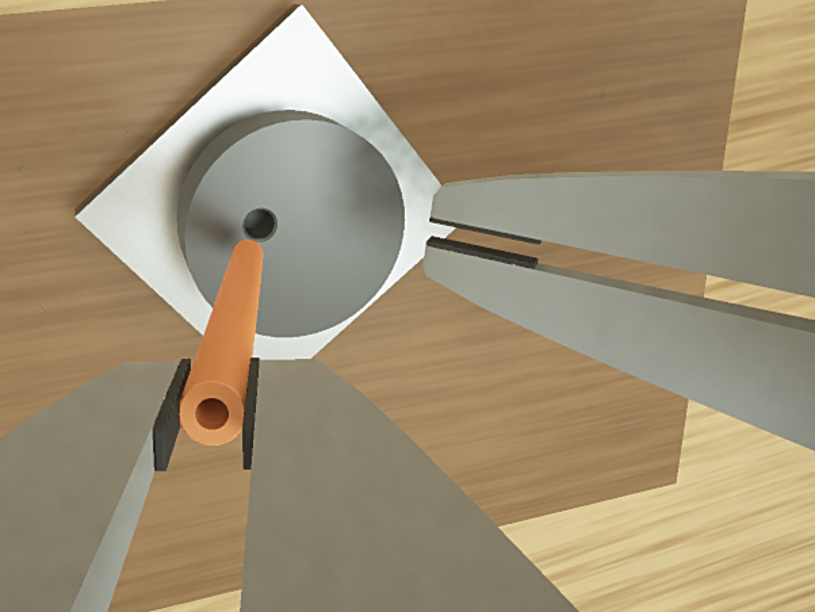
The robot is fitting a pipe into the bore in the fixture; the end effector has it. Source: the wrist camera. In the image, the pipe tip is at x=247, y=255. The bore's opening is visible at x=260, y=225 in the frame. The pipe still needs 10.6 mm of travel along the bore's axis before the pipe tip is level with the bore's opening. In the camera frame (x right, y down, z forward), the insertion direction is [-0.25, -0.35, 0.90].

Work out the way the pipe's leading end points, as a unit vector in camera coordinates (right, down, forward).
[0.00, -0.17, 0.98]

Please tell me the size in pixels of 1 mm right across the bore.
3.4

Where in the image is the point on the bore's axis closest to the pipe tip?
x=269, y=236

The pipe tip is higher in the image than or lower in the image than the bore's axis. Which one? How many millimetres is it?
Lower, 4.9 mm

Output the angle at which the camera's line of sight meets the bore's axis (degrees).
22.2°

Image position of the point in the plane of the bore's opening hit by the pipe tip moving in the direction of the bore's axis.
x=240, y=242

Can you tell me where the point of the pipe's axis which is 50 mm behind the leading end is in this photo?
x=239, y=291

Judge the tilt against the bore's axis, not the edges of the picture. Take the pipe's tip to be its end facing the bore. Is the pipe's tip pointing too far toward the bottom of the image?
Yes

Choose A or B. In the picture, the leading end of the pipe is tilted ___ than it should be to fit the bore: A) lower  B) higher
A

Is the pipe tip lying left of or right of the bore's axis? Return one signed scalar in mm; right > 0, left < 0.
-6.1

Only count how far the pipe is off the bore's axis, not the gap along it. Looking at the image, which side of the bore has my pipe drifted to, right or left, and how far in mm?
Left, 6.1 mm

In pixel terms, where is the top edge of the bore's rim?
x=260, y=210
